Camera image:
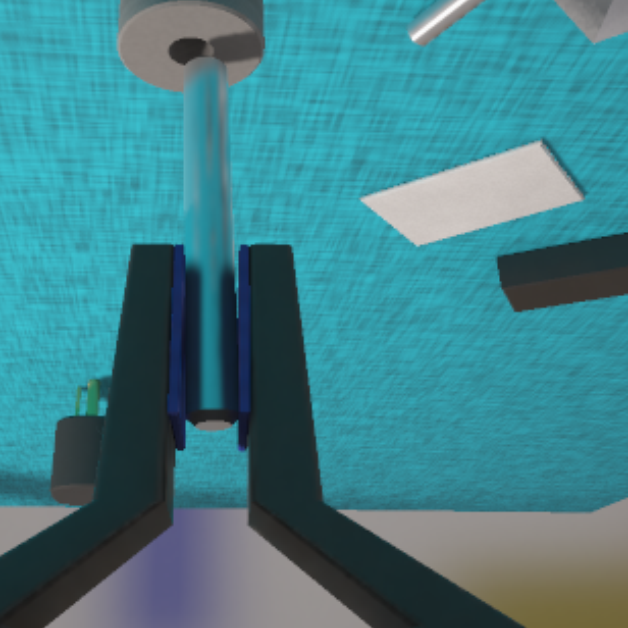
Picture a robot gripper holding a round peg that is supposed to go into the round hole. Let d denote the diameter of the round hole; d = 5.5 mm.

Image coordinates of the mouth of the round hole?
(191, 51)
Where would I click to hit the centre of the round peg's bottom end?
(205, 64)
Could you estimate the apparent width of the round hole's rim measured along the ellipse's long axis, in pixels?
46 px
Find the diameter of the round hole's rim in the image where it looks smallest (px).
28 px
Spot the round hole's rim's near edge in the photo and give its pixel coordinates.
(191, 37)
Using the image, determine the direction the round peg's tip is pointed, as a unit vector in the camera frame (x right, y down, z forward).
[-0.03, -0.86, 0.51]
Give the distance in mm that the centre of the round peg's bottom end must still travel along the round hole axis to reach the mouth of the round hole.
1.8 mm
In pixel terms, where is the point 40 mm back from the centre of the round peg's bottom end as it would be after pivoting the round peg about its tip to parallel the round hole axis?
(201, 396)
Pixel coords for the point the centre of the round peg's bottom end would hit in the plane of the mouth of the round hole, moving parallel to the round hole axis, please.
(205, 52)
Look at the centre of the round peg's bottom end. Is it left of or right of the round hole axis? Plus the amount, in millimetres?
right, 1.7 mm
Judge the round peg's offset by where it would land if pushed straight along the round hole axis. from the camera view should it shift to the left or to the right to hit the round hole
to the left
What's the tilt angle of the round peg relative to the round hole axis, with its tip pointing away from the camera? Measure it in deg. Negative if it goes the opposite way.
+1
